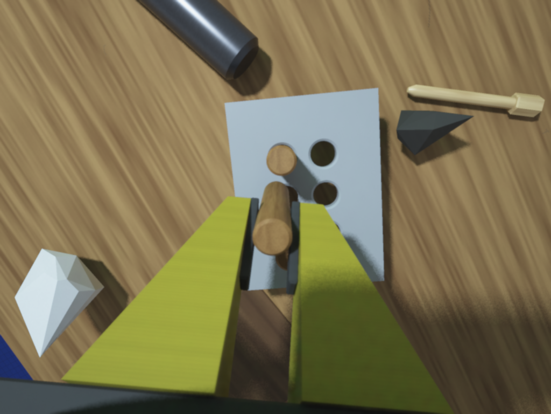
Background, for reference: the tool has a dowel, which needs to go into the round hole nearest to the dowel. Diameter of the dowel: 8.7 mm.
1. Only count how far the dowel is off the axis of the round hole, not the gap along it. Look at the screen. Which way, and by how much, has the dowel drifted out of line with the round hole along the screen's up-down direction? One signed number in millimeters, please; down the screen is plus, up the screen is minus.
-2.4 mm

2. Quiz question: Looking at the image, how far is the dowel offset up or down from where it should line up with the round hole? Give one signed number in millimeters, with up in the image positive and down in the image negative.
+2.4 mm

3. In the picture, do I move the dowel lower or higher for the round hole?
Move it lower in the picture.

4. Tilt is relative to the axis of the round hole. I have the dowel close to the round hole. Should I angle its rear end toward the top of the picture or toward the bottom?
Top

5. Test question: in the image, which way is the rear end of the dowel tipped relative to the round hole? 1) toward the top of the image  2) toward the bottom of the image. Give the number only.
2

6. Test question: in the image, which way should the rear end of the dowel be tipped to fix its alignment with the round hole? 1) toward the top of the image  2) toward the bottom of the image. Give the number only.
1

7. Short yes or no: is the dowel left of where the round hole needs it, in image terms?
Yes
